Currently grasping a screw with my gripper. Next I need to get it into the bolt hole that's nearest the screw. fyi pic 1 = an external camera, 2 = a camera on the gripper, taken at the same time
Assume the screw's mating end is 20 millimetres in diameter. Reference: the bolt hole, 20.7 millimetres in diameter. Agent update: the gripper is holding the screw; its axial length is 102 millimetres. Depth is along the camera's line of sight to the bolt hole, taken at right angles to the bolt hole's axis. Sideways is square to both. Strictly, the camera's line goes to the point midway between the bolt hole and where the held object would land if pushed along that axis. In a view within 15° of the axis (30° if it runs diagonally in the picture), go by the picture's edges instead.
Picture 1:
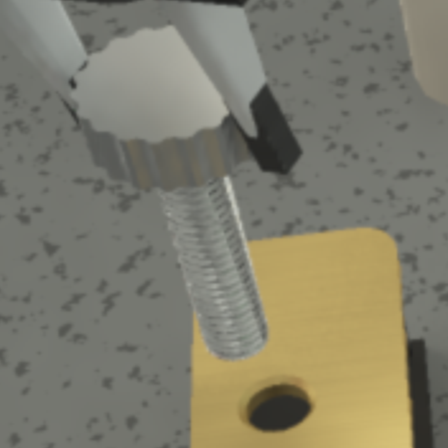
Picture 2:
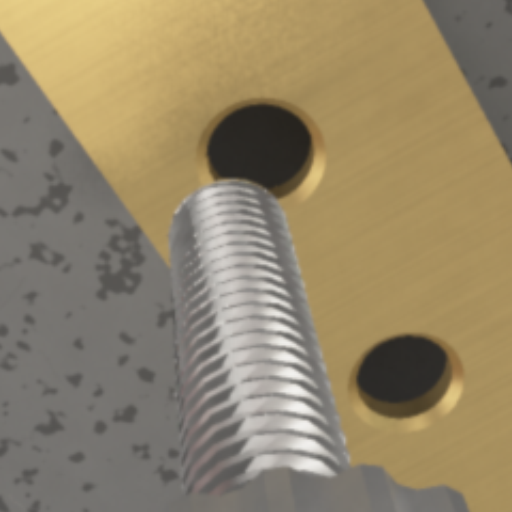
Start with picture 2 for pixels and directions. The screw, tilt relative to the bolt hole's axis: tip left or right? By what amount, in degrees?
Left, 2°

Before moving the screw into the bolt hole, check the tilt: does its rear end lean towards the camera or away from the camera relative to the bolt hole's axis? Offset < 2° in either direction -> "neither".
neither

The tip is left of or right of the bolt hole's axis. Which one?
Left

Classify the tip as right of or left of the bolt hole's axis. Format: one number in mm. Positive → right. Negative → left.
-7.3
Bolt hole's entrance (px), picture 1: (277, 403)
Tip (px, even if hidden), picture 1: (237, 339)
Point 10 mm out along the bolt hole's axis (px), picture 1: (270, 382)
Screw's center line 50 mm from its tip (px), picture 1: (204, 222)
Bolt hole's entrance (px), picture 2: (261, 158)
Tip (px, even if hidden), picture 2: (228, 230)
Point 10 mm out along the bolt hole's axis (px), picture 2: (265, 181)
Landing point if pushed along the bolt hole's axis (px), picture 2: (222, 161)
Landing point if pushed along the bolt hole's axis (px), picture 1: (256, 398)
